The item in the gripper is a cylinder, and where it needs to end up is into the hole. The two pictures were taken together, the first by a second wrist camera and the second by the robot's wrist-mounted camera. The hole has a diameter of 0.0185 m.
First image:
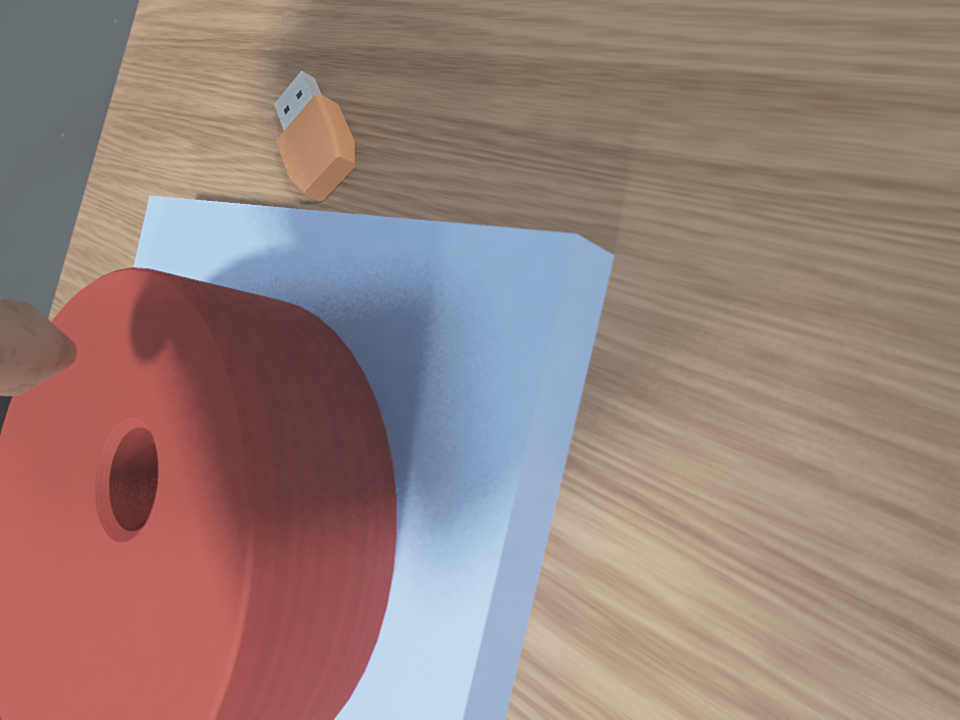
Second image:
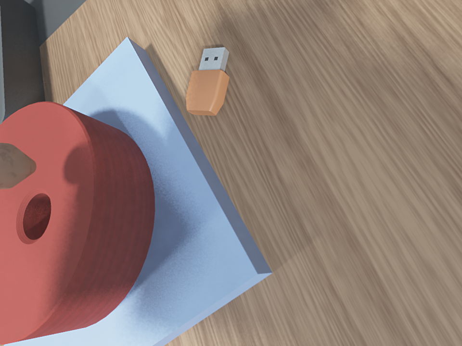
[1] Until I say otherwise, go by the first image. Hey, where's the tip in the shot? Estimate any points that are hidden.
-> (66, 353)

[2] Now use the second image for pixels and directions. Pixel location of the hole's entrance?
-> (33, 215)

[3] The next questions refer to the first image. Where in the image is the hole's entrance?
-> (125, 478)

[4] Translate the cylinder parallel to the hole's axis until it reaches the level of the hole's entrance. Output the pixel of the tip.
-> (136, 362)

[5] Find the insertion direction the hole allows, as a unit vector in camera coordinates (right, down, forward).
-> [0.59, 0.13, 0.80]

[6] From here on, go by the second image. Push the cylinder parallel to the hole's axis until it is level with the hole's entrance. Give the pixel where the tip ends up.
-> (62, 174)

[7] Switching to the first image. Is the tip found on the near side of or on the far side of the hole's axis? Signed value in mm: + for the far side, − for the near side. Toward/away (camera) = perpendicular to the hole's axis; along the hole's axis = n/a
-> +0.9

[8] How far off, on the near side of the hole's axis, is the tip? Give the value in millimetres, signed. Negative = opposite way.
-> -0.9

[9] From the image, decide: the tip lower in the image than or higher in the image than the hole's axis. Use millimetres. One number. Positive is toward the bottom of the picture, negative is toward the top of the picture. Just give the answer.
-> -20.8

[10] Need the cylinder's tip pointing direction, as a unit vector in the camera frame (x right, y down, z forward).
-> [0.35, 0.08, 0.93]

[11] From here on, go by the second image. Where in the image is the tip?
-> (31, 166)

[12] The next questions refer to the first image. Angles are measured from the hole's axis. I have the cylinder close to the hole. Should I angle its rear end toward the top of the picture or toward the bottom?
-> Top

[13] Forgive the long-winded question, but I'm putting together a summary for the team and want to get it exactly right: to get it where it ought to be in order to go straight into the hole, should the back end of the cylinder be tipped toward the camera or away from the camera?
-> Away

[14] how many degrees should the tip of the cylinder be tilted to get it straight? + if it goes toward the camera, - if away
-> +16°

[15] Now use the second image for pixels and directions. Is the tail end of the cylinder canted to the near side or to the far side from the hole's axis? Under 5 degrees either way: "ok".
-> Near side
